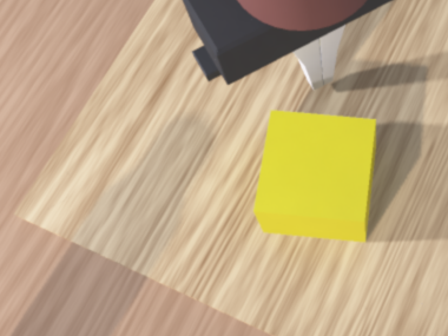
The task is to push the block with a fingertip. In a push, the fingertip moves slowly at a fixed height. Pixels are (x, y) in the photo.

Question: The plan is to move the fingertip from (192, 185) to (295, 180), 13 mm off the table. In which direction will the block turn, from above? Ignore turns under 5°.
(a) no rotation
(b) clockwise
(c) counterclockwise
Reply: a
